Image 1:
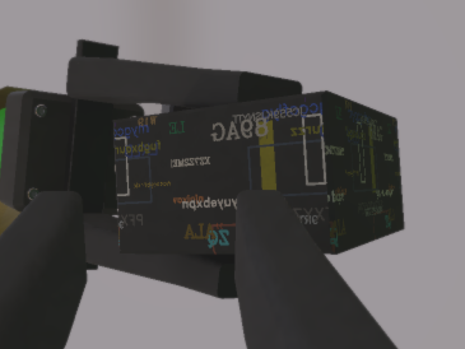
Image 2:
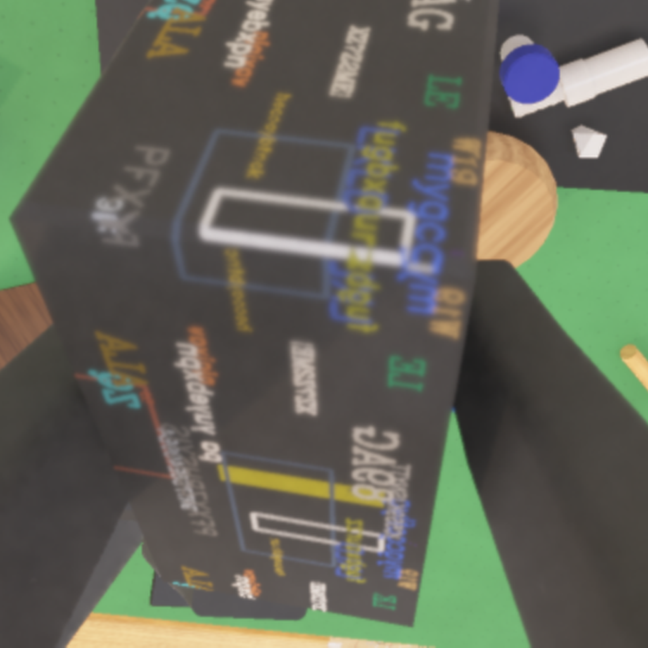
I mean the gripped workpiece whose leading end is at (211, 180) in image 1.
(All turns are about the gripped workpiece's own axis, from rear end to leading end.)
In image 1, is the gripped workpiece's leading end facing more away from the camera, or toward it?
Toward

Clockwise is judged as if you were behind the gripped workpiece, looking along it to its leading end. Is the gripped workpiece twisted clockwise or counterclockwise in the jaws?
Clockwise
